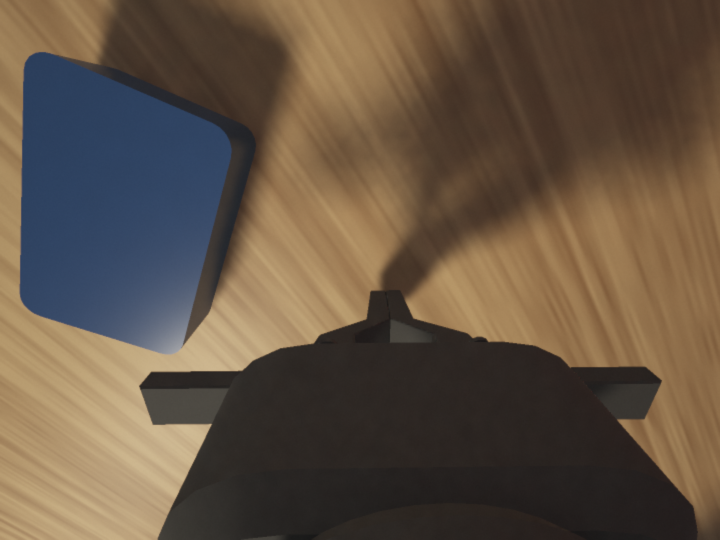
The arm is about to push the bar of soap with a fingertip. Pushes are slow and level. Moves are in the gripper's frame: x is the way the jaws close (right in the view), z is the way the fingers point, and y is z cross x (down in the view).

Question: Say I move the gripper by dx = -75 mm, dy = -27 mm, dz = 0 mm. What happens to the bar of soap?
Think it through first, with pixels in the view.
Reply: The push goes from (385, 304) to (169, 239).
In the view, it goes mostly left.
The center of mass is at (140, 220). Projected to the push's height, it's at (152, 215).
The push's line passes below the center of mass.
Pushing left, below the center of mass, turns it clockwise.
Answer: It slides, and turns clockwise by about 10° (seen from above).

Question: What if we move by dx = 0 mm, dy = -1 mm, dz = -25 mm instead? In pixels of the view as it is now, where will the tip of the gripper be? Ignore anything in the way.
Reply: (391, 343)
